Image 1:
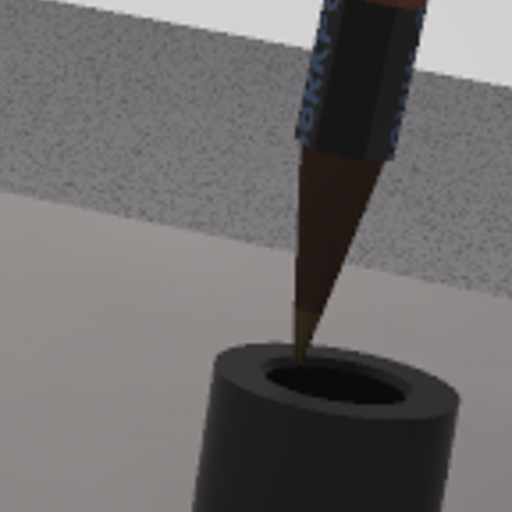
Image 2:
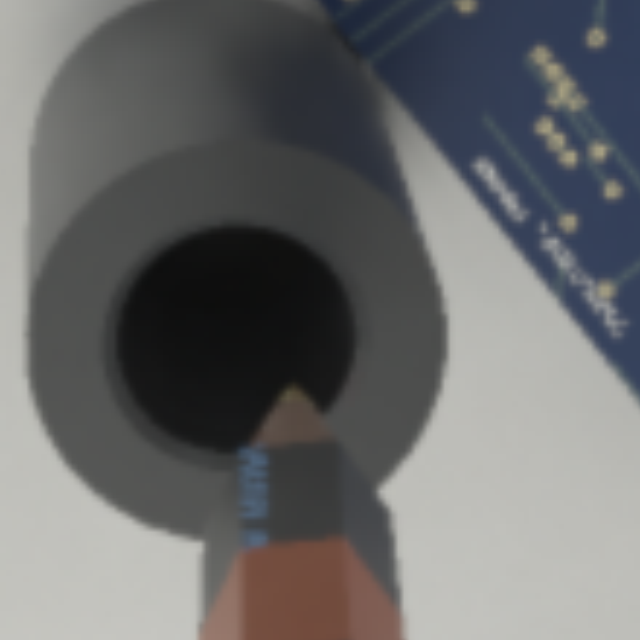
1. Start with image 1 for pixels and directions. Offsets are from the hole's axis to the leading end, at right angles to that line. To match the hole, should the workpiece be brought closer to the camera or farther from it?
Farther
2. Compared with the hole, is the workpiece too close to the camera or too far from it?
Too close
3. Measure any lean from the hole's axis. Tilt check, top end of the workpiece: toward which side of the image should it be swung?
Left
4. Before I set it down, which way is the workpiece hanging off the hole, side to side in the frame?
Left
